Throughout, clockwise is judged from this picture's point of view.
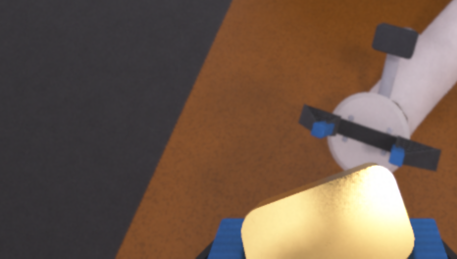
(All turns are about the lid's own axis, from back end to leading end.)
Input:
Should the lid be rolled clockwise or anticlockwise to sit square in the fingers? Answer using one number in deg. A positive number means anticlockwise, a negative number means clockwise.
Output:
-18.6
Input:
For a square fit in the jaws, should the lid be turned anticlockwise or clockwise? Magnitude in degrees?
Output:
Clockwise, 18.6°
